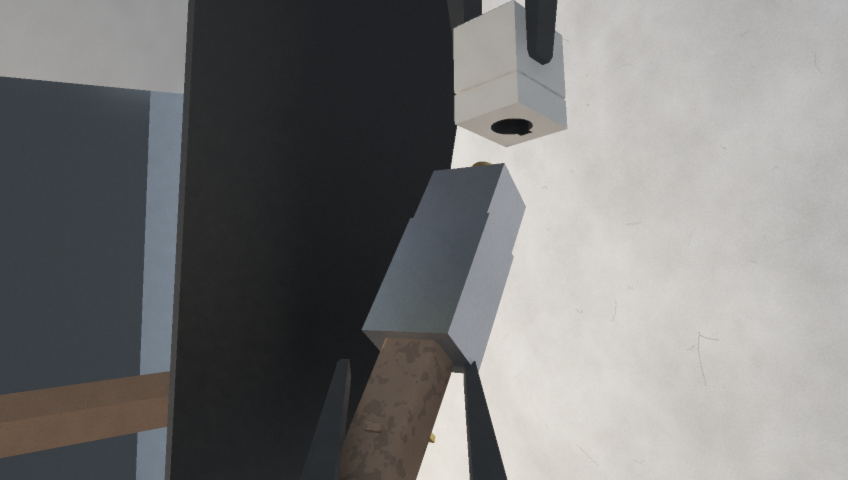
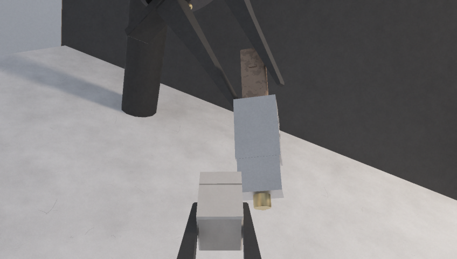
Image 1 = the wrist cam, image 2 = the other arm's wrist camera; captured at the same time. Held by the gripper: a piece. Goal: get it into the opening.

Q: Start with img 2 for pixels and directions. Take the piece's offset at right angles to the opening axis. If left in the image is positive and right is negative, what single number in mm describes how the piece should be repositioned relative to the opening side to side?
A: +18 mm
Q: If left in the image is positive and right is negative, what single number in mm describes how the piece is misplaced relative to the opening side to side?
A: -18 mm
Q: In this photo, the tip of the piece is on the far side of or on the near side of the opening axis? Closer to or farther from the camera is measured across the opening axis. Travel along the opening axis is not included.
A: Far side
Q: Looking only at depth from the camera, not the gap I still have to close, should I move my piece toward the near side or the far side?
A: Toward the near side.
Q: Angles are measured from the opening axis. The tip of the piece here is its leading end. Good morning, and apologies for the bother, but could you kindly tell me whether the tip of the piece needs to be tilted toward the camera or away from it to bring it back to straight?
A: Toward
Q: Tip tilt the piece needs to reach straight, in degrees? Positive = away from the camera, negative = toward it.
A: -29.4°
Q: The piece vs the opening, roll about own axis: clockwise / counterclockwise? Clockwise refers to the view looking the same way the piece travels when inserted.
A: Clockwise
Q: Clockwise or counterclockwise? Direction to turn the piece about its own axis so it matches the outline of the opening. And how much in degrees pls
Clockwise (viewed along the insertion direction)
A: 11.9° counterclockwise
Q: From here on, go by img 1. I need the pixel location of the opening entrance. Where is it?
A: [511, 126]
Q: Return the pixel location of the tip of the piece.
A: [485, 172]
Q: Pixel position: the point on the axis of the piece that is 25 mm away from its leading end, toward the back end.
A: [458, 247]
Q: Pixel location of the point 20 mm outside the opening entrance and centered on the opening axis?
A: [514, 213]
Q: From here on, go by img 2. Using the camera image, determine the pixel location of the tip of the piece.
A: [262, 208]
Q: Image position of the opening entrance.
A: [221, 188]
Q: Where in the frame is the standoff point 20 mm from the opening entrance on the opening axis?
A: [221, 158]
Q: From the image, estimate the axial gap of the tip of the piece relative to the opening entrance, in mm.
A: 3
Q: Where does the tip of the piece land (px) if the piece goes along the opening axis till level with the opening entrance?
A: [263, 212]
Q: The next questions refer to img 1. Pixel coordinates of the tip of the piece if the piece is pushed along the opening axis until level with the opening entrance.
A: [485, 162]
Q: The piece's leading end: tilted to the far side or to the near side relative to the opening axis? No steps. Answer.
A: Far side
